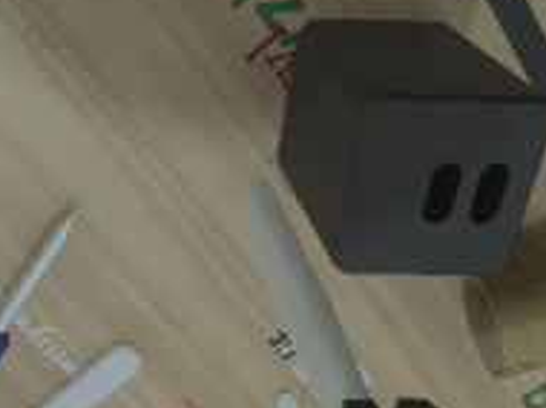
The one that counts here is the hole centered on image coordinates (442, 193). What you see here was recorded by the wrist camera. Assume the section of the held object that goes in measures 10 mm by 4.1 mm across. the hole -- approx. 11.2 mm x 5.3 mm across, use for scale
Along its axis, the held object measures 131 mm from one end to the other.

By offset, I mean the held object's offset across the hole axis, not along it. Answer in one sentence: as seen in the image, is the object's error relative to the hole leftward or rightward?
Its error is leftward.
